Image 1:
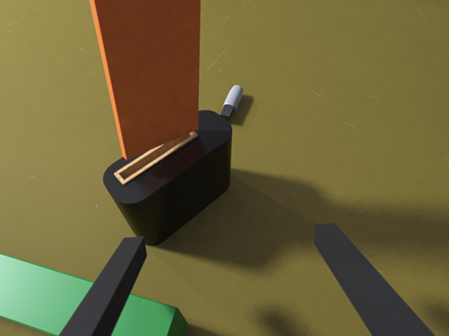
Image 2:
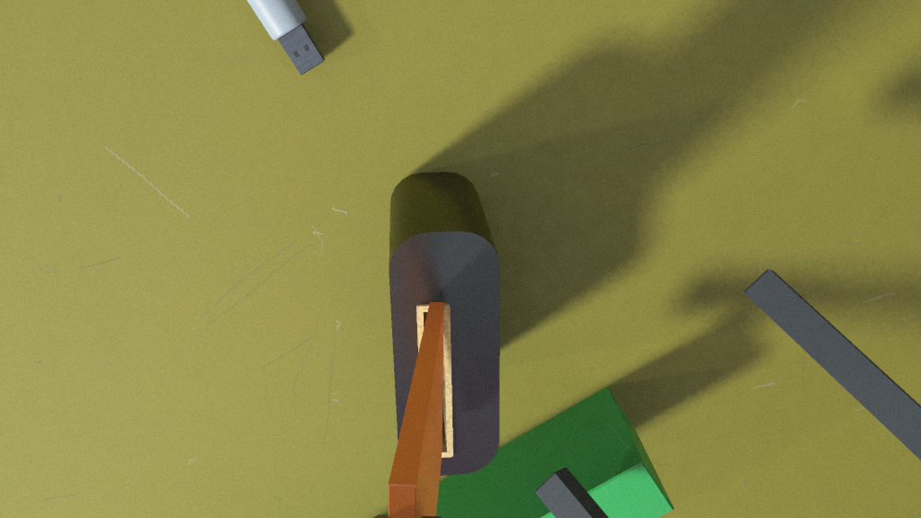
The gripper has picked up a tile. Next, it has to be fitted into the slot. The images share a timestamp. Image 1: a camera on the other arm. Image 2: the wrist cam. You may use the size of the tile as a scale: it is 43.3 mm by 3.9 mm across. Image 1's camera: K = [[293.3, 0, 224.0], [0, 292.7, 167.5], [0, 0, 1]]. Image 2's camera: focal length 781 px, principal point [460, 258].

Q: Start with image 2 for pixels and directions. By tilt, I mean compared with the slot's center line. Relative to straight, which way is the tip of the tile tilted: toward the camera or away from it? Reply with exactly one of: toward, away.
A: away
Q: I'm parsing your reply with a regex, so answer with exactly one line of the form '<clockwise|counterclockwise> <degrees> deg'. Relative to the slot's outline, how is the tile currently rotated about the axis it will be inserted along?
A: clockwise 2 deg
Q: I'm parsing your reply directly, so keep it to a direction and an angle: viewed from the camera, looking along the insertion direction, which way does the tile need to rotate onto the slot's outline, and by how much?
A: counterclockwise 2°
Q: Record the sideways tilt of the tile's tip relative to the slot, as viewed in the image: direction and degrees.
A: Right, 5°
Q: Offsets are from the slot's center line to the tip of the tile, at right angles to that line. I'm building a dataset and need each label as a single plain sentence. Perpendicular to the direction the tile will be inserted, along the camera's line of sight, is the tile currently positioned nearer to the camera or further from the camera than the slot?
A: It is positioned nearer to the camera.
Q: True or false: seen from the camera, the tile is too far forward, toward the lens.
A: True
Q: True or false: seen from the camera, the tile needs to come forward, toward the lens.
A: False
